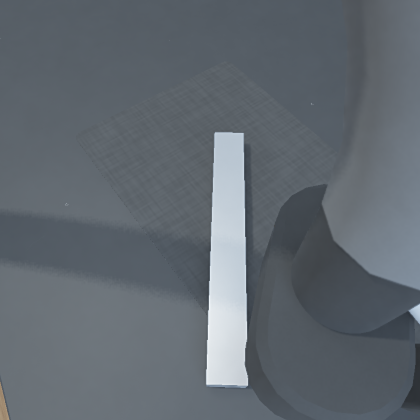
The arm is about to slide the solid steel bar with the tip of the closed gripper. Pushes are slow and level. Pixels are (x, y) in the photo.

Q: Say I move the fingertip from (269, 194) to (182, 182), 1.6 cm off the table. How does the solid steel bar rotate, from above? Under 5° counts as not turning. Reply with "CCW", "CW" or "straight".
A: CCW
